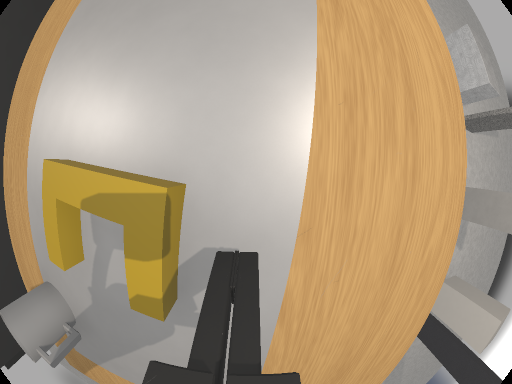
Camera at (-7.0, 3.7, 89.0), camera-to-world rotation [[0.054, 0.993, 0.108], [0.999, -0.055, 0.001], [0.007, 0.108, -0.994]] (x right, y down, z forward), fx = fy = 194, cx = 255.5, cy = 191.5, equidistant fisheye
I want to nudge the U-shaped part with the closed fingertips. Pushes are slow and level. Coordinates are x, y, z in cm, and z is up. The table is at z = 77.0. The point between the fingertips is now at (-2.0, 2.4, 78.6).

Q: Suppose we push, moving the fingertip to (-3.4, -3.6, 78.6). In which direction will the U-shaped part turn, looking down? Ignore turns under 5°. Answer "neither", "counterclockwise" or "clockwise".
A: neither

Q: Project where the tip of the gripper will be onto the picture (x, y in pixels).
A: (144, 236)
